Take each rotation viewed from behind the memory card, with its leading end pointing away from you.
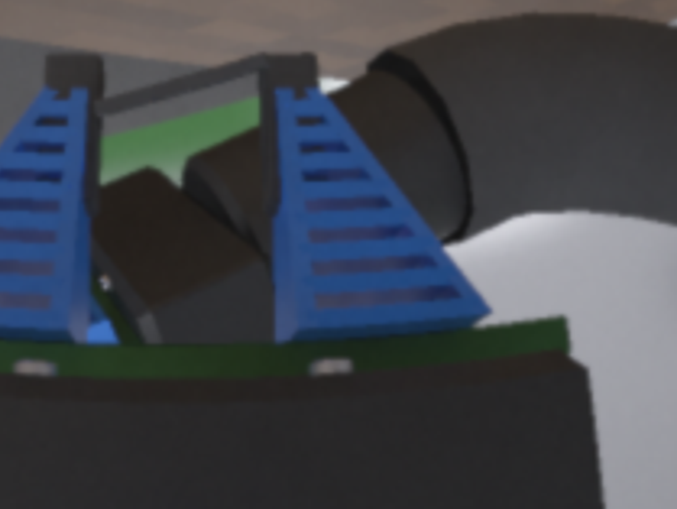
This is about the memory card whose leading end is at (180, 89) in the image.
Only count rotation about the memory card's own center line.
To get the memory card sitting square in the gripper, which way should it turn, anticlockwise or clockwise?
Clockwise

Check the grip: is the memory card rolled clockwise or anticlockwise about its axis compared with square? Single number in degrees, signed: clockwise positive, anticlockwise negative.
-16
